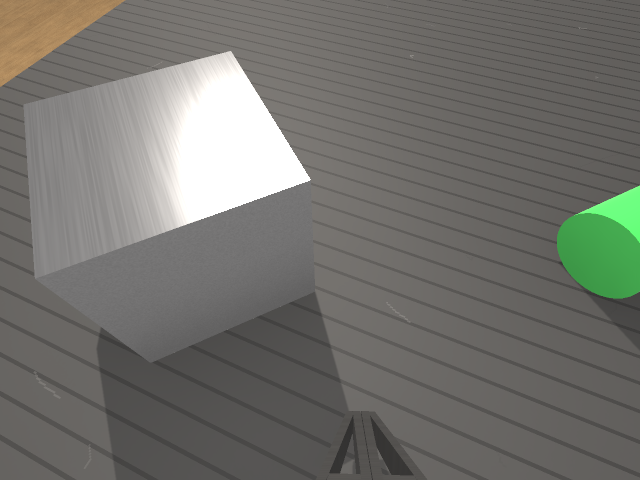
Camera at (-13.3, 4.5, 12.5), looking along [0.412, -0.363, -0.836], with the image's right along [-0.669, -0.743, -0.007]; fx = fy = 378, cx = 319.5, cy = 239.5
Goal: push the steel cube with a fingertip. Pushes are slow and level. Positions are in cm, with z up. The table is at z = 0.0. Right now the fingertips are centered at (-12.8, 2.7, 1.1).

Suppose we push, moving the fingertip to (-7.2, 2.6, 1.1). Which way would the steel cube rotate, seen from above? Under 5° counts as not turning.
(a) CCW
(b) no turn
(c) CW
b

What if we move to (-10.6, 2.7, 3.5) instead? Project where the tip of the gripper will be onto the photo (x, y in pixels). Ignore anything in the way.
(305, 333)

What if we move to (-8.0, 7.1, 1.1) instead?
(131, 397)

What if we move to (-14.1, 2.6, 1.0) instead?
(396, 457)

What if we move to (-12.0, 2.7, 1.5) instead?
(338, 392)
